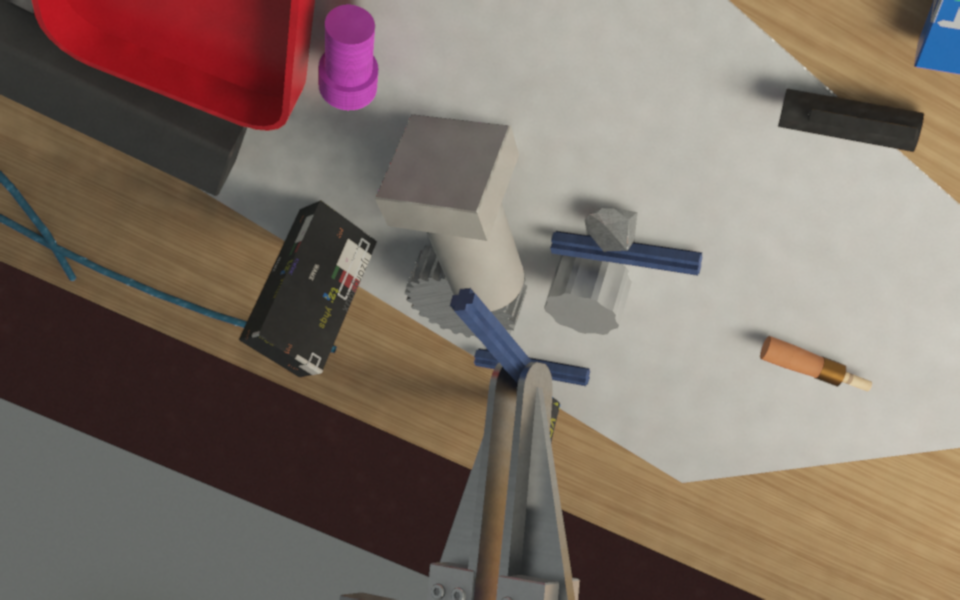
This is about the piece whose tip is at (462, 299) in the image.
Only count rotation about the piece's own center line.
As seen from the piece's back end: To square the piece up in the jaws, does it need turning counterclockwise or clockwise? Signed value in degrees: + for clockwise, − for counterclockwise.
-6
